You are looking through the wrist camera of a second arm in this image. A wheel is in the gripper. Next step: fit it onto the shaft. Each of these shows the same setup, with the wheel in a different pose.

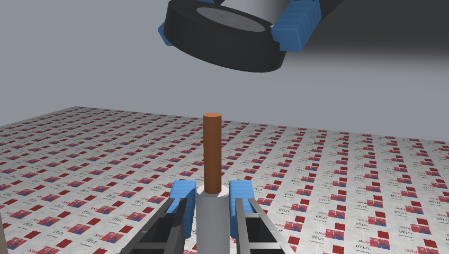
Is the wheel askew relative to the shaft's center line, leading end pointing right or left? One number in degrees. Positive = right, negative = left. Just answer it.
-15.0

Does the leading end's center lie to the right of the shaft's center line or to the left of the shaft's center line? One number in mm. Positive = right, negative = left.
4.1

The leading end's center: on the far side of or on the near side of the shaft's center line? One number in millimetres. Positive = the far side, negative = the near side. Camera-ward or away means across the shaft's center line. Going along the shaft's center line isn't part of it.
-3.7
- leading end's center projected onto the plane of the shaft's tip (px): (223,117)

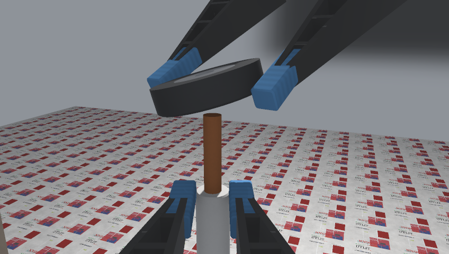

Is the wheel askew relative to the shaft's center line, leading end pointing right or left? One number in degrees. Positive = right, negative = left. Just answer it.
15.4

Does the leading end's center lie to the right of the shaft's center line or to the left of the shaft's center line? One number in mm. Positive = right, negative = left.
-0.1

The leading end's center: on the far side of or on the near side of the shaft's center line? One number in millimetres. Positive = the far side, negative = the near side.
2.2
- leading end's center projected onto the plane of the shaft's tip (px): (211,113)

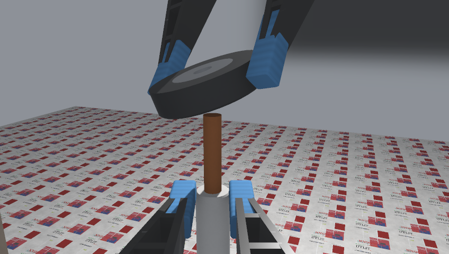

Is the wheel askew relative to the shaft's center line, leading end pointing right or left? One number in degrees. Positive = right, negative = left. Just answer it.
19.1

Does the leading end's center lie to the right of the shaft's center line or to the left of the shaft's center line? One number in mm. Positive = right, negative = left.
-0.2

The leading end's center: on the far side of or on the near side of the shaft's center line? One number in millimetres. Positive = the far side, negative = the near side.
2.7
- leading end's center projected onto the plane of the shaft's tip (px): (211,113)

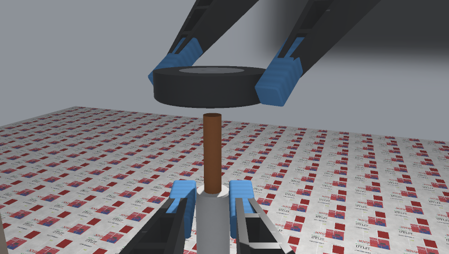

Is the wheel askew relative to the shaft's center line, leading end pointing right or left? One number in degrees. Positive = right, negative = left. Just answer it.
-0.1

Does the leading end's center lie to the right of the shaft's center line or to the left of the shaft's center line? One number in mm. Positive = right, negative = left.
-0.1

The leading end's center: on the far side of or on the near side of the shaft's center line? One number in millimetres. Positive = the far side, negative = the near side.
0.0
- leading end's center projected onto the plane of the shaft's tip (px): (212,114)

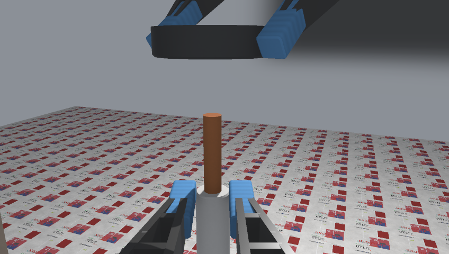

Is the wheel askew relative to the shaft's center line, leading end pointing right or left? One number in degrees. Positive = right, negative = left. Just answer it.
0.0

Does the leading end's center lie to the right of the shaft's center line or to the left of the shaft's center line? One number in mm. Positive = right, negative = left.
0.0

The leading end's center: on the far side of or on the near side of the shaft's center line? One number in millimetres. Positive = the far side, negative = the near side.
0.0
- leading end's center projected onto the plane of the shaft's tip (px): (212,114)

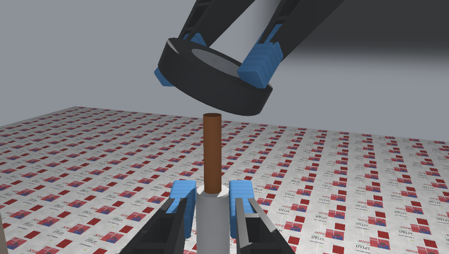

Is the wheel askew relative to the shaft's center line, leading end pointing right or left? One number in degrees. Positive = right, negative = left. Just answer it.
-24.5

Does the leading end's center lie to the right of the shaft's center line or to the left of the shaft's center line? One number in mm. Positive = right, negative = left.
-0.7

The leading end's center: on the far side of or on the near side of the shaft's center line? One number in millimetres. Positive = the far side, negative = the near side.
3.0
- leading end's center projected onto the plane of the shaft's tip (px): (210,113)

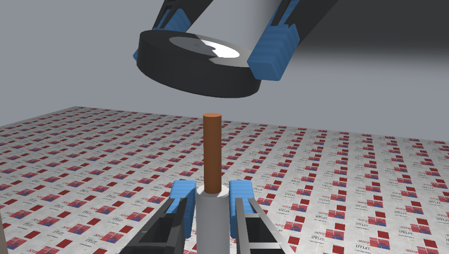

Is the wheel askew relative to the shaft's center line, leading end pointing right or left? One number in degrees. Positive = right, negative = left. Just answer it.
-12.3

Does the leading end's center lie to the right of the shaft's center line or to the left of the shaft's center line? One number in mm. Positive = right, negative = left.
-4.7

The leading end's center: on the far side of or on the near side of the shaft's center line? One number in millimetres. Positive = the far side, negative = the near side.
-7.2
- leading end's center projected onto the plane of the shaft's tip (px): (199,119)

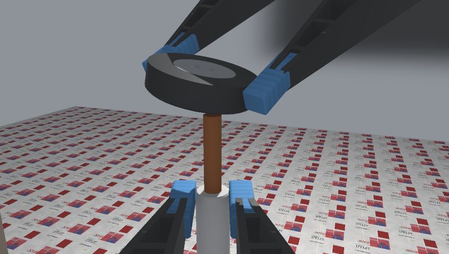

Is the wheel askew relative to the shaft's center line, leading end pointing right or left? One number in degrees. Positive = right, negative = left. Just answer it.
-11.1

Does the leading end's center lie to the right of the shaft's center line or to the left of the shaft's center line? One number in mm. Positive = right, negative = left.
-4.6

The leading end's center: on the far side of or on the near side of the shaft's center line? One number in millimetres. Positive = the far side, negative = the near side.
5.5
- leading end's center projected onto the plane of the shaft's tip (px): (200,111)
